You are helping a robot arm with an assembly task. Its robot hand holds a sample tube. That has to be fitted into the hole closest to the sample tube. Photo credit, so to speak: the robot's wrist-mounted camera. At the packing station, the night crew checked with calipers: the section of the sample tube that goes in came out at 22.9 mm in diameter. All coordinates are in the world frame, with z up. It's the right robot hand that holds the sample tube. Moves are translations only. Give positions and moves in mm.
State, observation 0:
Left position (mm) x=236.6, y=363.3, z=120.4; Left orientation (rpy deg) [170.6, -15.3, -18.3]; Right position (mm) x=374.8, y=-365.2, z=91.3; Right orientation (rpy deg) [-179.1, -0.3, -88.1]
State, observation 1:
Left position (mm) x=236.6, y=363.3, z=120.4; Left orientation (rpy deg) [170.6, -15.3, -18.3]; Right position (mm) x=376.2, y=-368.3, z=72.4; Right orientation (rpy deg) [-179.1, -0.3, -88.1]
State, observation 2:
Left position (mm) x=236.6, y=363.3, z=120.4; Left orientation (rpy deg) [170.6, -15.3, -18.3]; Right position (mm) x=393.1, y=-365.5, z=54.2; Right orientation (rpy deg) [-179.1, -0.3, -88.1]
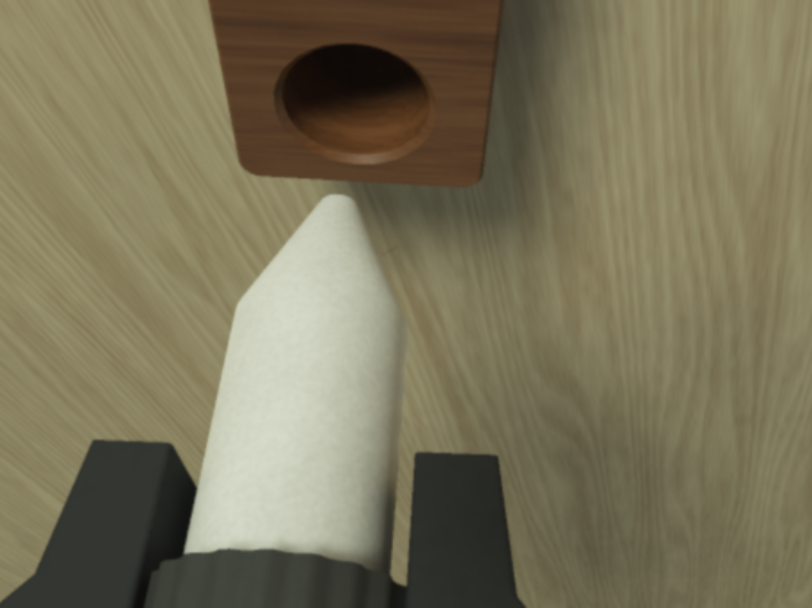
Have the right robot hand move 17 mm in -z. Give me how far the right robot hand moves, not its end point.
x=0.0, y=0.0, z=-17.0
